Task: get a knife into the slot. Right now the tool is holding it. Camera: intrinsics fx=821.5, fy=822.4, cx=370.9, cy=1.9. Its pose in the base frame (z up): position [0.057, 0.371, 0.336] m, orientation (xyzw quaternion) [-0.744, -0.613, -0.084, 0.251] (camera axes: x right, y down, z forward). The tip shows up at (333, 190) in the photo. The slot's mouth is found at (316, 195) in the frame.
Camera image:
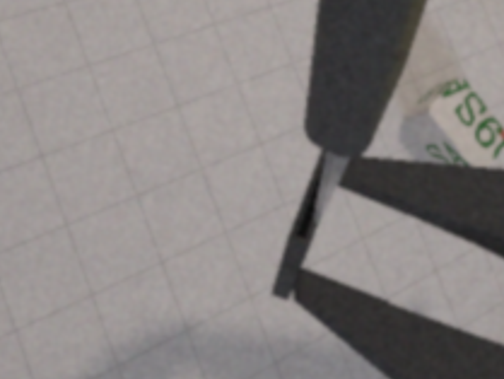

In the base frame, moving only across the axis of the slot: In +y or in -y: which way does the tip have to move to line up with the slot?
-y
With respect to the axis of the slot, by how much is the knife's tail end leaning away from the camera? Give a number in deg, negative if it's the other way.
0
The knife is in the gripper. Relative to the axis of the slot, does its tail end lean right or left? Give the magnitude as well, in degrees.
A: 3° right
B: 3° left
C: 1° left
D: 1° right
B
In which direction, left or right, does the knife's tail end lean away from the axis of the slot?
Left
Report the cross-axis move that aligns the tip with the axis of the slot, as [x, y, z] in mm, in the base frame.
[-2.0, -2.0, -1.0]
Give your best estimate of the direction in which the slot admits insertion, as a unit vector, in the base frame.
[0.28, 0.21, -0.94]
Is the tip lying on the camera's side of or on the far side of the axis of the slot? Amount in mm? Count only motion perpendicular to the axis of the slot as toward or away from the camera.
Camera's side, 0.4 mm
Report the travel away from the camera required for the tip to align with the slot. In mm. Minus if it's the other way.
0.4
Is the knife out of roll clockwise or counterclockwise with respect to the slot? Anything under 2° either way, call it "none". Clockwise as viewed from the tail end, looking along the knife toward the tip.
Clockwise
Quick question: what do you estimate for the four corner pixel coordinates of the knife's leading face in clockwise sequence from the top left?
(346, 156), (349, 158), (319, 224), (316, 223)
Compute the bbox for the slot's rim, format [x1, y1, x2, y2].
[295, 154, 335, 239]
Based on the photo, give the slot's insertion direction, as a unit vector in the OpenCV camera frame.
[-0.16, 0.49, 0.86]
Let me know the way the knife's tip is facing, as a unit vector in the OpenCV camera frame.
[-0.11, 0.51, 0.85]
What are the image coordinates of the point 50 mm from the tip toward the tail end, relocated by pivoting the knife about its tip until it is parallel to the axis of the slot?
(371, 96)
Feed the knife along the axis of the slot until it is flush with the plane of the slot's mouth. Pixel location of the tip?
(328, 202)
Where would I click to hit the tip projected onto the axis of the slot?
(320, 183)
